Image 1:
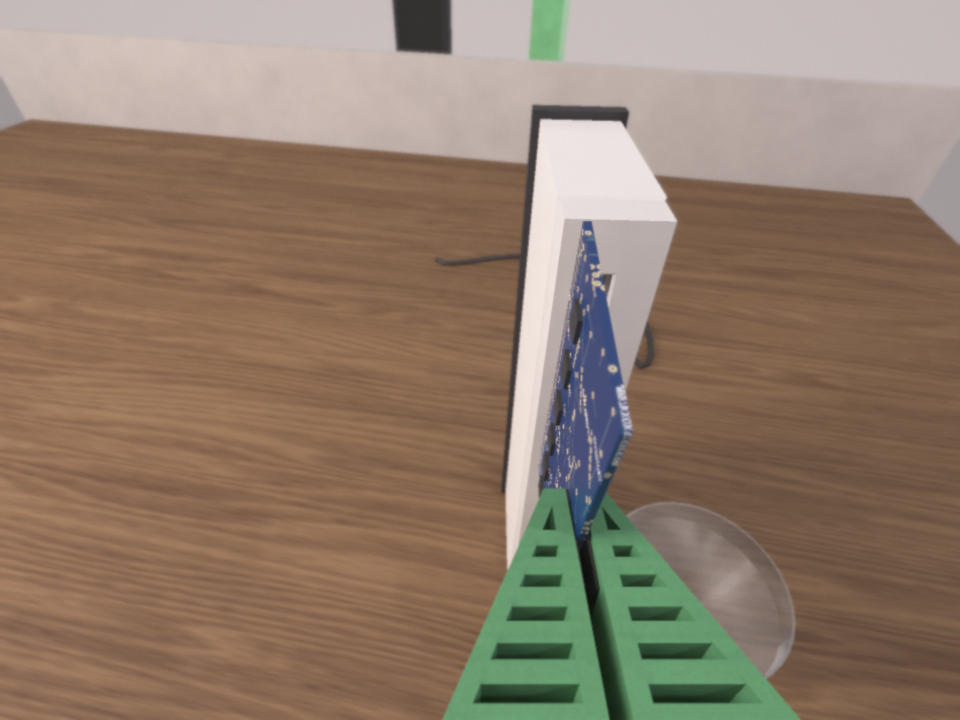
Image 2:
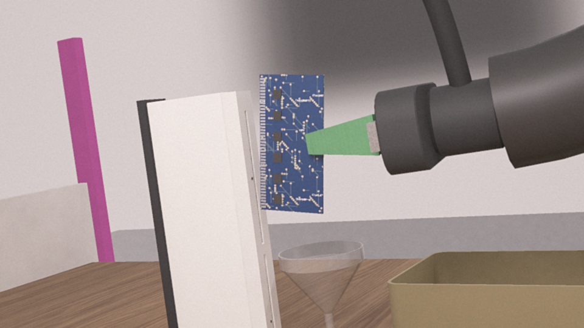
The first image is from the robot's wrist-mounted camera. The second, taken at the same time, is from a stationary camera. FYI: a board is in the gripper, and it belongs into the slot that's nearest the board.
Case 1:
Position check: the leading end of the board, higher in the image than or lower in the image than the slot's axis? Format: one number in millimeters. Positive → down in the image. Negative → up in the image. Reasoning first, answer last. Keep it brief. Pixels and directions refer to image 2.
Leading end at [260, 142], slot at [254, 177]
Gap along the axis ≈ 12.3 mm
Pushed straight in, it lands at [243, 144]
Its miss has a component of 34.2 px up in the image
Scale that way ≈ 1.46 px/mm
Offset = 34.2 / 1.46 = 23.4 mm
=> -23.4
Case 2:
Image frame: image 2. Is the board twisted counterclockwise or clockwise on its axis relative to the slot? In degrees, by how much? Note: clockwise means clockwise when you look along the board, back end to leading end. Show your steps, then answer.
Across its leading end, its midline runs from [259, 77] to [260, 205]
Matched to the slot, that would run from [260, 77] to [260, 206]
So it's rolled about 1° counterclockwise
=> 1° counterclockwise
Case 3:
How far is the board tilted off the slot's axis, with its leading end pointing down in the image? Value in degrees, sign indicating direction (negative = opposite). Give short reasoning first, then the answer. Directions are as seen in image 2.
Leading end at [260, 142]
30 mm back along its center line: [302, 144]
If it were straight, that would be at [302, 137]
The difference has a component of 6.4 px down in the image
At about 1.52 px/mm, that's 6.4 / 1.52 = 4.2 mm
Its back end leans asin(4.2 / 30) = 8° that way, so its leading end points up in the image
=> -8
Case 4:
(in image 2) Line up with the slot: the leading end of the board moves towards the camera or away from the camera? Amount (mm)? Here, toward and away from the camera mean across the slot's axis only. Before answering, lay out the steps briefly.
Image 2: leading end at [260, 142], slot at [254, 177]
Image 1: leading end at [557, 375], slot at [579, 405]
Let g be the gap along the axis, d the offset away from image 2's camera, and s the offset downward in image 2
s ≈ -23.4 mm
In image 2 it looks 6.1 mm out along the axis: 0.91 g + 0.4 d + 0.01 s = 6.1
In image 1 it looks -4.0 mm across the axis (right is positive): 0.95 d - 0.33 s = -4.0
Solving: g = 12.4 mm, d = -12.3 mm
=> 12.3 mm away
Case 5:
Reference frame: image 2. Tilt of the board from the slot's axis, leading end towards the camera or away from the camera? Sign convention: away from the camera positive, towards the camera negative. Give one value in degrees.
0
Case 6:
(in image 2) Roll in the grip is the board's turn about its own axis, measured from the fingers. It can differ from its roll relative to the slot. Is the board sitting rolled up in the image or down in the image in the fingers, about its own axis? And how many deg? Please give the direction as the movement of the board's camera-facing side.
0°
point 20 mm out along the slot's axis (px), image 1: [588, 460]
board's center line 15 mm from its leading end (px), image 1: [562, 426]
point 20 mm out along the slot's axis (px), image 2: [281, 175]
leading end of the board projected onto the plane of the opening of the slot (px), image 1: [553, 343]
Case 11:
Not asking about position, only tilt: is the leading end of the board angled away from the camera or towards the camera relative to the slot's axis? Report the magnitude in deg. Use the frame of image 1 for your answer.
8° towards
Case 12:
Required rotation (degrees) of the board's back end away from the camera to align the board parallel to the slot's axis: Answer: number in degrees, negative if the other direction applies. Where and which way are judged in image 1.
-8
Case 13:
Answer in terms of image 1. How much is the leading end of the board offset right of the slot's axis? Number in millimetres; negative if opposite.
-4.5
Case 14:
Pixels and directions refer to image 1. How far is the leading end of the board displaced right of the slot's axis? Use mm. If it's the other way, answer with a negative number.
-4.5
